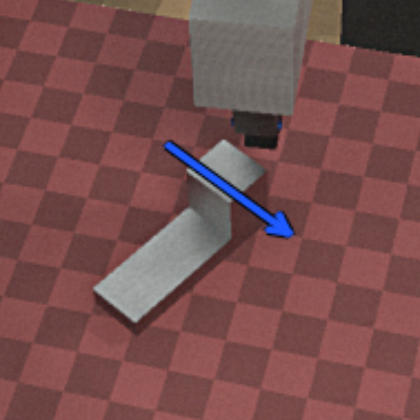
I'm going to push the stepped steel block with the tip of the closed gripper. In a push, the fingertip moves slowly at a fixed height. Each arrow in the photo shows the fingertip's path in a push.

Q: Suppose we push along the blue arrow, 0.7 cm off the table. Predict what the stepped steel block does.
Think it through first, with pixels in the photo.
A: The push goes from (168, 145) to (288, 232).
In the photo, it goes mostly right.
The center of mass is at (200, 228). Projected to the push's height, it's at (200, 236).
The push's line passes above the center of mass.
Pushing right, above the center of mass, turns it clockwise.
Answer: It slides, and turns clockwise by about 65° (seen from above).
